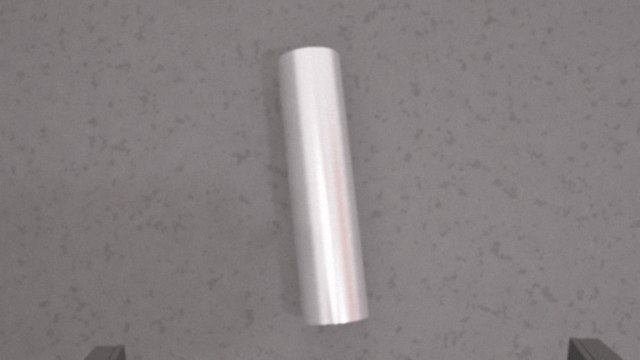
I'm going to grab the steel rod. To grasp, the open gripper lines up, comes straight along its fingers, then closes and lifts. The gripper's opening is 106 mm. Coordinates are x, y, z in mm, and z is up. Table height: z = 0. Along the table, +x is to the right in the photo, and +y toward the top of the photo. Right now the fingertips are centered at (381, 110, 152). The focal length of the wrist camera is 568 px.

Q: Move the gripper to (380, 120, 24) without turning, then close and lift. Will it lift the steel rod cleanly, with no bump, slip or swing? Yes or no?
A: No

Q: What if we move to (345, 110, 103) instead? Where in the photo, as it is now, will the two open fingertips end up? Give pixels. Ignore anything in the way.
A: (70, 330) and (394, 325)

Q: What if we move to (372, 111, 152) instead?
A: (90, 351) and (531, 344)

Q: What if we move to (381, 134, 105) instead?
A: (180, 257) and (503, 252)

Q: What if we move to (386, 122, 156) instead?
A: (143, 307) and (594, 300)

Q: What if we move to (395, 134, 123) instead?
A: (210, 255) and (568, 249)

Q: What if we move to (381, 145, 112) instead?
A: (174, 220) and (507, 214)
